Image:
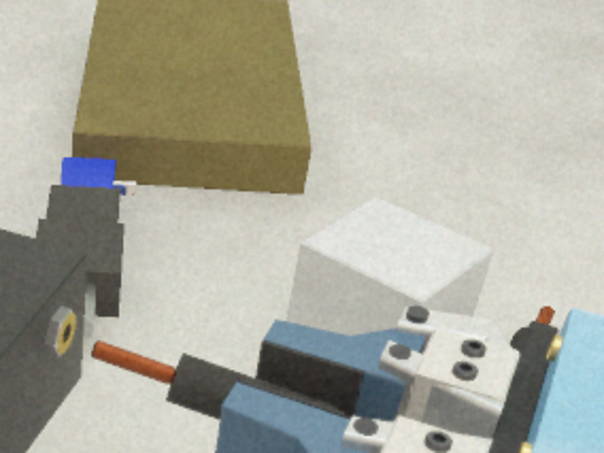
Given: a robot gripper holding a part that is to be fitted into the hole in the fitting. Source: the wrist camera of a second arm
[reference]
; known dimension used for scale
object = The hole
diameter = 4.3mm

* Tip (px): [93, 348]
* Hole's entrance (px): [66, 333]
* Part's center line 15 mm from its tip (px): [160, 372]
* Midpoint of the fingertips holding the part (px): [244, 395]
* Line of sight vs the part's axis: 88°
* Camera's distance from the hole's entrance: 23.6 cm
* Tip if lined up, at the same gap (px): [90, 340]
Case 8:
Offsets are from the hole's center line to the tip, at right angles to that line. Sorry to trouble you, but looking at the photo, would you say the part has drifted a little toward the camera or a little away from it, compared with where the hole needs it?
away
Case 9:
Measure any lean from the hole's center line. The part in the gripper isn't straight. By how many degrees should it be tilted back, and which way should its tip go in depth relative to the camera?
16°, tip away from the camera
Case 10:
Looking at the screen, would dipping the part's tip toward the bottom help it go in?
Yes
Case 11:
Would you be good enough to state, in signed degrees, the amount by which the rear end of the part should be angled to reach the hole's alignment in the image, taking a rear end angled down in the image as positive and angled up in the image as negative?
-2°
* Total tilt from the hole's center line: 16°
